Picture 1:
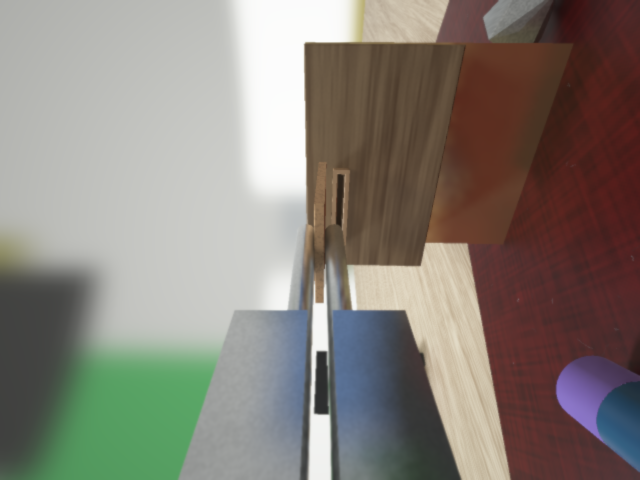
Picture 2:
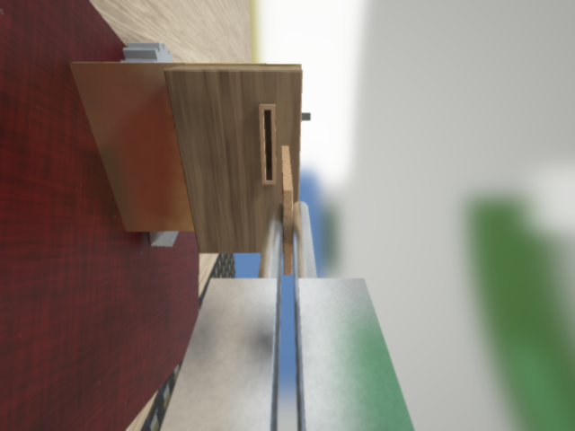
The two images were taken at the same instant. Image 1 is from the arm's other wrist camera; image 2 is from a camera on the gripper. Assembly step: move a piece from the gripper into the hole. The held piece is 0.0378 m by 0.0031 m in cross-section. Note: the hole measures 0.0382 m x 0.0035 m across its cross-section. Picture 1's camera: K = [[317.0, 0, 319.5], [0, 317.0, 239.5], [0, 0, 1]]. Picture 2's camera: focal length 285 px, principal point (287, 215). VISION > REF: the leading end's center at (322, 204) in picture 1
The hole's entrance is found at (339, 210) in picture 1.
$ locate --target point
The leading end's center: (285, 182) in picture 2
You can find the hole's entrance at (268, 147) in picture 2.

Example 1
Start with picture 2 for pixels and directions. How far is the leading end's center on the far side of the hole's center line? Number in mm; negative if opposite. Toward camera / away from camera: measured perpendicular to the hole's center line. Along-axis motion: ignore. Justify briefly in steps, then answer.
Picture 2: leading end at (285, 182), hole at (268, 147)
Picture 1: leading end at (322, 204), hole at (339, 210)
Let g be the gap along the axis, d the offset away from picture 2's camera, and s the offset to the right in picture 2
s ≈ 9.1 mm
In picture 2 it looks 15.8 mm out along the axis: 0.3 g + 0.95 d - 0.09 s = 15.8
In picture 1 it looks -3.2 mm out along the axis: 0.43 g - 0.9 d - 0.12 s = -3.2
Solving: g = 19.1 mm, d = 11.5 mm
Final answer: +11.5
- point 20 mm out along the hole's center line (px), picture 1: (341, 228)
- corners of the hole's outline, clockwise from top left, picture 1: (337, 174), (344, 174), (341, 241), (335, 241)
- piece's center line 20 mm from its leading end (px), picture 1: (321, 223)
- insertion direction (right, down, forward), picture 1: [0.03, -0.51, 0.86]
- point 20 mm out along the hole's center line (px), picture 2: (266, 160)
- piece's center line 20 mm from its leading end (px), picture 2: (286, 202)
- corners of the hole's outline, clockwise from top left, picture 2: (263, 110), (270, 110), (272, 180), (266, 180)
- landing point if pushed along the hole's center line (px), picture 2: (284, 168)
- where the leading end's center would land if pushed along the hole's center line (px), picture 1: (323, 188)
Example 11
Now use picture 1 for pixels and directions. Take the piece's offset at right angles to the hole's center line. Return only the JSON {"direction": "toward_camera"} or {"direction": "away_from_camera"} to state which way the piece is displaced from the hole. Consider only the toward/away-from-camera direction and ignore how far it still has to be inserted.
{"direction": "toward_camera"}
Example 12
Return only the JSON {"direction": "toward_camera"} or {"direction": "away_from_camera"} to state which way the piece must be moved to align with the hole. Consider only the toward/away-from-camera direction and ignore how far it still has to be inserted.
{"direction": "away_from_camera"}
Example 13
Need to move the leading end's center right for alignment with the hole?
yes
